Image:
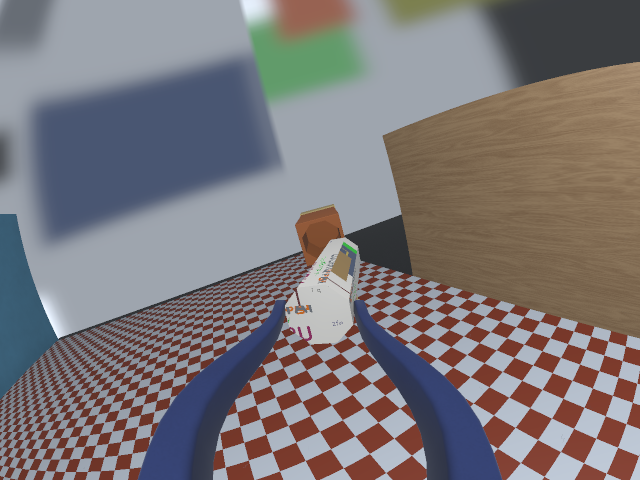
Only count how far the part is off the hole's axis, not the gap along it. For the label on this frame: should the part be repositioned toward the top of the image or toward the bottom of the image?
Top
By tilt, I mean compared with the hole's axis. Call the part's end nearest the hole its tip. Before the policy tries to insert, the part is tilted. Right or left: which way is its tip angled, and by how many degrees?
Right, 10 degrees
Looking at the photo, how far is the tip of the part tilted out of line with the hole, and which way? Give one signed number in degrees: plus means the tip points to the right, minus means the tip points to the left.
10°
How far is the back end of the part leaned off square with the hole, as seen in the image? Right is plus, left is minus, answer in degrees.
-10°
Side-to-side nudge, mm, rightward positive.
-18.9 mm
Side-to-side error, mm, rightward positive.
18.9 mm
